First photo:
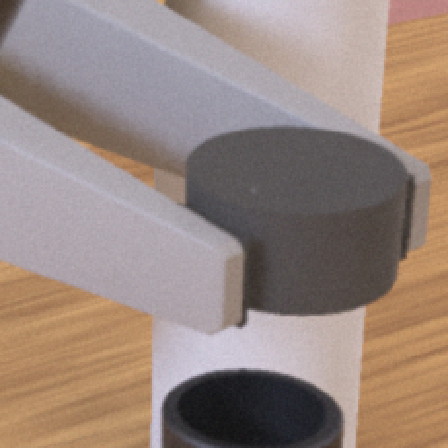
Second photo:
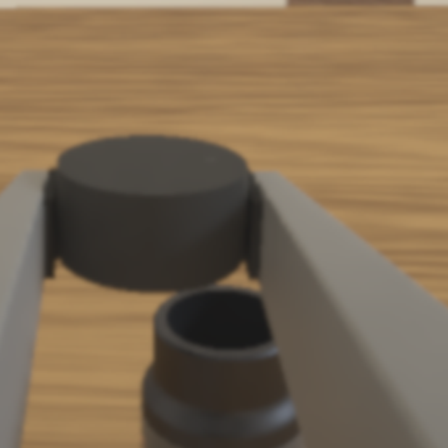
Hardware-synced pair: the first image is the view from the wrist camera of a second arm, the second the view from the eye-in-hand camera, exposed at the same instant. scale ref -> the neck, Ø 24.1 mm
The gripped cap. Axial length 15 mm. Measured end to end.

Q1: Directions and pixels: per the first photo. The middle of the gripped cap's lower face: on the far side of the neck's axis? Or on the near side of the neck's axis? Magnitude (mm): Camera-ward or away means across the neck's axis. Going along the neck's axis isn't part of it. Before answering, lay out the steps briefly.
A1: The first photo: lower end at (288, 265), neck at (251, 409)
The second photo: lower end at (150, 252), neck at (225, 318)
Let g be the gap along the axis, d the offset away from the first photo's camera, and s the offset to the right in the first photo
s ≈ 4.1 mm
In the first photo it looks 20.0 mm out along the axis: 0.87 g + 0.49 d - 0.01 s = 20.0
In the second photo it looks 9.4 mm out along the axis: 0.86 g - 0.39 d + 0.32 s = 9.4
Solving: g = 15.5 mm, d = 13.4 mm
Final answer: 13.4 mm to the far side

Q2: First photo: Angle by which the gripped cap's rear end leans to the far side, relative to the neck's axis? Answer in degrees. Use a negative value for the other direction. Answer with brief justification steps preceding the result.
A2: Lower end at (288, 265)
10 mm back along its center line: (292, 200)
If it were straight, that would be at (291, 198)
The difference has a component of 1.6 px to the near side
At about 2.76 px/mm, that's 1.6 / 2.76 = 0.6 mm
Its rear end leans asin(0.6 / 10) = 3° that way, so its lower end points to the far side
Final answer: -3

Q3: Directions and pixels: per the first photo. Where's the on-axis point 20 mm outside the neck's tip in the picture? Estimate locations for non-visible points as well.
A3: (256, 274)

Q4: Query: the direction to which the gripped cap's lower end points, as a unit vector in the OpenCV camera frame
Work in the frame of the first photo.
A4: [0.05, 0.90, 0.42]

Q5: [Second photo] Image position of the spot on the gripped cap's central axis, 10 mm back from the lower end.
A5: (151, 192)

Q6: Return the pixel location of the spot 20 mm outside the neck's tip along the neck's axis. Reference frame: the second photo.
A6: (226, 208)

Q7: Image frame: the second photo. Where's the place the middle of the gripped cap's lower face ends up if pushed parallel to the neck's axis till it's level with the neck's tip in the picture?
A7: (151, 340)

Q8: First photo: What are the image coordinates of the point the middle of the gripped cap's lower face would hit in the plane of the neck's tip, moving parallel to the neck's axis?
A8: (284, 364)
